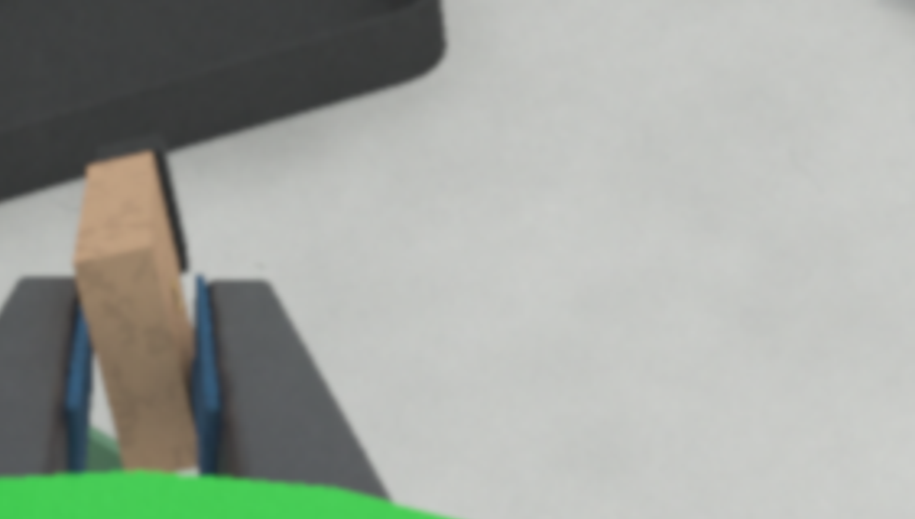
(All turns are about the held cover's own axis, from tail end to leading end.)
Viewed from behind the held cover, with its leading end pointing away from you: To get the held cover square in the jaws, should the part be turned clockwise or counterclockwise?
Clockwise
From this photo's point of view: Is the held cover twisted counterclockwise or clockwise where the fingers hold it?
Counterclockwise
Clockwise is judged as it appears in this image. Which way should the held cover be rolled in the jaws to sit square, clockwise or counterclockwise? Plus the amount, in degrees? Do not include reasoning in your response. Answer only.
Clockwise, 14 degrees
